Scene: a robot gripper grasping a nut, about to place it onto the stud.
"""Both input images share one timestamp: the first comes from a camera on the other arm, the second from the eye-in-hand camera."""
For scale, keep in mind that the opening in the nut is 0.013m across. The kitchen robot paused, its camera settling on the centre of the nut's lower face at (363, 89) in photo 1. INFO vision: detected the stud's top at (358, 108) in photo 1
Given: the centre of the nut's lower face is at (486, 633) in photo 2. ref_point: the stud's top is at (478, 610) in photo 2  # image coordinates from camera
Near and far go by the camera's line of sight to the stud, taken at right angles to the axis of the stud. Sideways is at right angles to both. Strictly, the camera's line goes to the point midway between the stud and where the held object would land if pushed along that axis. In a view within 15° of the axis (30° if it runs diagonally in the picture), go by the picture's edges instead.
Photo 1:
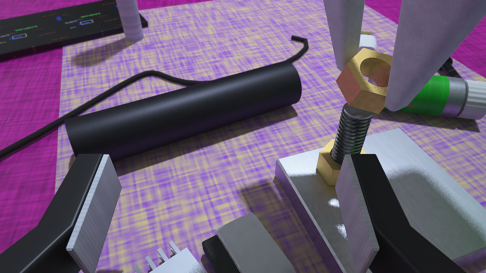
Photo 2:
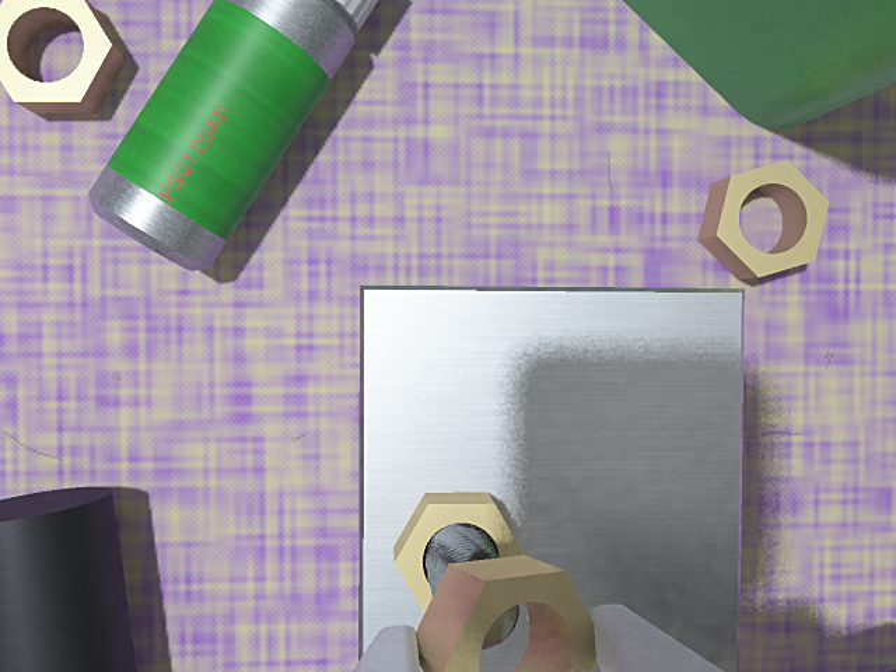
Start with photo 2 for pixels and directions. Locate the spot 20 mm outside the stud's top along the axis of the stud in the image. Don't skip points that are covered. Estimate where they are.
(497, 664)
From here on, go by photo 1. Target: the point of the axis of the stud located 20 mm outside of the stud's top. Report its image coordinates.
(371, 63)
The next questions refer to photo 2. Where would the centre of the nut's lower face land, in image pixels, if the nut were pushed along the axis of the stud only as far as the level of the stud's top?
(478, 611)
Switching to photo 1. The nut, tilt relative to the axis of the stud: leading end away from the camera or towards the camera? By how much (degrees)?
14° away
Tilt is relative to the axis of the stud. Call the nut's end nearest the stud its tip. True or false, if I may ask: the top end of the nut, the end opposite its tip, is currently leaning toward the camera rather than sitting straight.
True
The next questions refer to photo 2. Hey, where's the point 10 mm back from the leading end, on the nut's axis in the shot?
(526, 656)
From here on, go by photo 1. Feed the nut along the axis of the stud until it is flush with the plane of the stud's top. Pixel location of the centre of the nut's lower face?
(358, 108)
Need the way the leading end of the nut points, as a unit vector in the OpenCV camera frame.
[-0.16, 0.47, 0.87]
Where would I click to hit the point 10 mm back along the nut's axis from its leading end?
(377, 72)
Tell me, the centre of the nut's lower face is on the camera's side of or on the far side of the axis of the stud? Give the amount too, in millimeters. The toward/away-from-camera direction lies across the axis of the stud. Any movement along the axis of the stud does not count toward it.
0.1 mm to the camera's side
